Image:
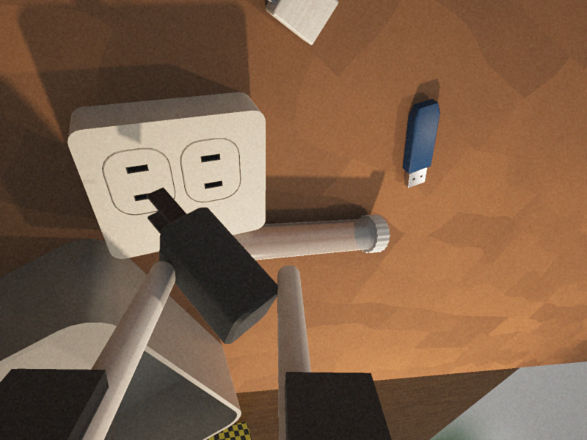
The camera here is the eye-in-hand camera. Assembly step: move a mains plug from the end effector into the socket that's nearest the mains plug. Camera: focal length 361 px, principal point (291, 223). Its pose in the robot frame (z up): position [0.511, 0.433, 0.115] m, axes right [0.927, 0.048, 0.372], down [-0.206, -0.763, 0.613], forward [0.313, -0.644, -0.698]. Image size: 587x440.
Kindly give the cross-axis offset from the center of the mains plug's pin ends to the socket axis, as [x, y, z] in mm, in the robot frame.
[-3.6, -1.4, 0.0]
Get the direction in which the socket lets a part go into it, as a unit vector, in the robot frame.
[0.00, 0.00, -1.00]
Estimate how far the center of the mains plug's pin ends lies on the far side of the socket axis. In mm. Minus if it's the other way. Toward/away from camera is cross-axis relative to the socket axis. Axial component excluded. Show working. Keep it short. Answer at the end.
Tip at (154, 202), socket at (141, 183)
Gap along the axis ≈ 16.3 mm
Pushed straight in, it lands at (150, 178)
Its miss has a component of 3.8 px toward the camera
Scale that way ≈ 2.24 px/mm
Offset = 3.8 / 2.24 = 1.7 mm
Answer: -1.7
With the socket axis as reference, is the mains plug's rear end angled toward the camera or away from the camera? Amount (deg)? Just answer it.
Away, 20 degrees
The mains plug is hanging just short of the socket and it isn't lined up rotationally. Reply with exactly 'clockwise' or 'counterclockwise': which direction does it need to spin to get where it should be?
counterclockwise
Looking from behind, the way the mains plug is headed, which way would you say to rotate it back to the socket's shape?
Counterclockwise.
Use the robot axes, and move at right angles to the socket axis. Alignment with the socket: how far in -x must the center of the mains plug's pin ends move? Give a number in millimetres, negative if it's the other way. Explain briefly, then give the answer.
Move right ≈ -3.5 mm, along [1.00, -0.07, 0.00]
Move away from the camera ≈ 1.7 mm, along [-0.07, -1.00, 0.00]
x: -3.5 × 1.0 + 1.7 × -0.07 = -3.6 mm
Answer: 3.6
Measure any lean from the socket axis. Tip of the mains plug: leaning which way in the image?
Left
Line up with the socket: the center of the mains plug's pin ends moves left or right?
Left
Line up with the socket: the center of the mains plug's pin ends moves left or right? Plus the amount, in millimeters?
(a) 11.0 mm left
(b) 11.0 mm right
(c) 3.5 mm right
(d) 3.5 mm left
d
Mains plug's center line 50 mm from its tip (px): (246, 309)
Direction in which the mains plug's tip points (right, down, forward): [-0.68, -0.69, 0.25]
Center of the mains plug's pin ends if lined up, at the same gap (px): (144, 208)
